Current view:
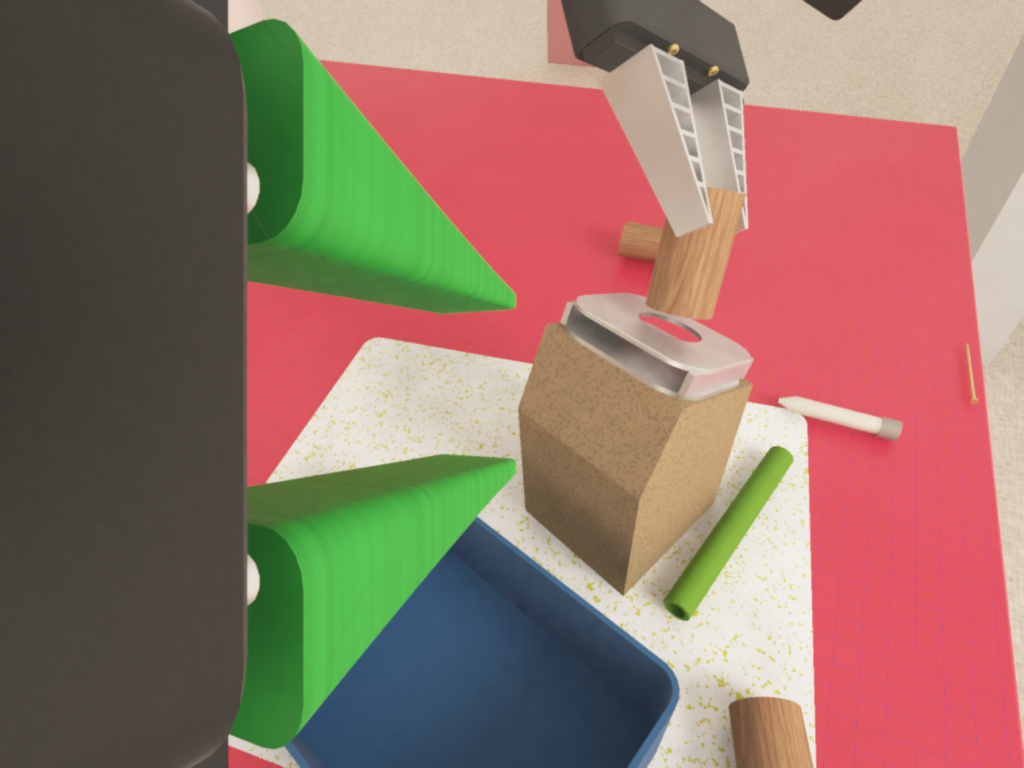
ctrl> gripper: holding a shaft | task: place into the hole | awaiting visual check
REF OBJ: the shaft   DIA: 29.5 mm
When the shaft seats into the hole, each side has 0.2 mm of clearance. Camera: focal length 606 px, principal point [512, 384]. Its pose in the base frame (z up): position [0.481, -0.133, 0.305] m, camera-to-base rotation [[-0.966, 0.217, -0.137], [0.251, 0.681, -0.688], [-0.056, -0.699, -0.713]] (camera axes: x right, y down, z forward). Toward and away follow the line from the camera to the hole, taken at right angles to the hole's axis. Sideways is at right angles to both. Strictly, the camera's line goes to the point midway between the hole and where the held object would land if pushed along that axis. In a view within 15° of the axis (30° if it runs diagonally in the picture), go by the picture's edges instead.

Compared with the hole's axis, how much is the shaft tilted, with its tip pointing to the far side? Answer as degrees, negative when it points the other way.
-4

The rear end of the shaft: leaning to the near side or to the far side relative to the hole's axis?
far side

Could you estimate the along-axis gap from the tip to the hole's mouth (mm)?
8.3 mm

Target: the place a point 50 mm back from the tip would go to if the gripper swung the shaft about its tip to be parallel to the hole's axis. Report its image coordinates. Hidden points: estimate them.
[727, 199]

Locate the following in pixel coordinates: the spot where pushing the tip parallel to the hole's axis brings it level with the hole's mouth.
[671, 326]

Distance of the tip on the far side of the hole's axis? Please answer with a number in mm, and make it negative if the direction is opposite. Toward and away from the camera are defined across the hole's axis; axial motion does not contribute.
0.9

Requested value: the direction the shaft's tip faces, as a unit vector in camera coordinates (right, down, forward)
[-0.16, 0.93, 0.34]

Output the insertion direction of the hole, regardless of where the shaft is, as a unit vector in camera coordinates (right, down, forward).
[-0.28, 0.86, 0.43]

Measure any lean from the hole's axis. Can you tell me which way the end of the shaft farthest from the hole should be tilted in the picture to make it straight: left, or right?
Right

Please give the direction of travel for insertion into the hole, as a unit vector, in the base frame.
[0.40, 0.21, -0.89]

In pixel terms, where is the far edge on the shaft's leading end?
[681, 304]

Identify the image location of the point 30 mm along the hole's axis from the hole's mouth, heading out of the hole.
[697, 264]

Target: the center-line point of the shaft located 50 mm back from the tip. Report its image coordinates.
[708, 194]

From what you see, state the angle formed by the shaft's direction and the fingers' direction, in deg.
32 deg

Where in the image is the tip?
[678, 310]

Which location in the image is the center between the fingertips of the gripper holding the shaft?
[713, 232]

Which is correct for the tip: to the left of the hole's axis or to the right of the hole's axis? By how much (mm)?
right, 0.4 mm

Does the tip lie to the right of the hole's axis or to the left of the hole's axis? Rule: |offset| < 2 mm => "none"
none

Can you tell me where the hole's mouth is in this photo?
[670, 326]

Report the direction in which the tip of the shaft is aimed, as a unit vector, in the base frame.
[0.31, 0.36, -0.88]

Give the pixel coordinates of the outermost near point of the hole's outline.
[666, 335]

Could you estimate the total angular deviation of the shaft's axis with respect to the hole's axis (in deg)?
10 deg
